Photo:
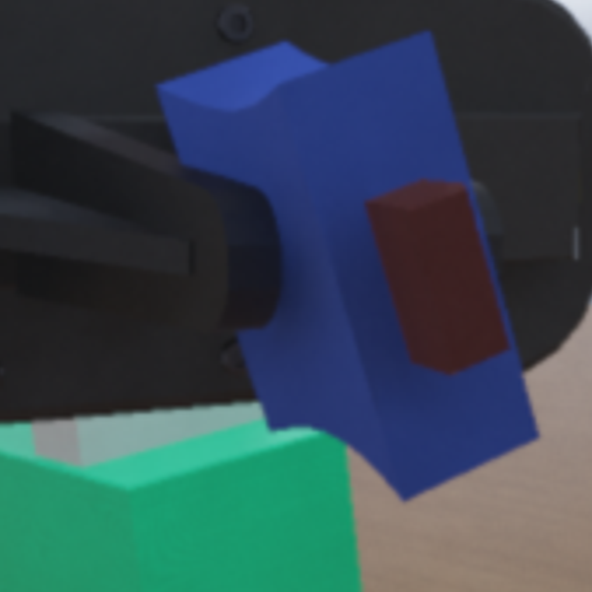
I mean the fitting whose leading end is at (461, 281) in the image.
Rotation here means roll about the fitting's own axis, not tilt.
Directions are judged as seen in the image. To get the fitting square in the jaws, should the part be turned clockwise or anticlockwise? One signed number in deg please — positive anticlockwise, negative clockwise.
-18

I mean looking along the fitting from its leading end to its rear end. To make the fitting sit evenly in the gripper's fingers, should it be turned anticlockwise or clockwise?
Clockwise
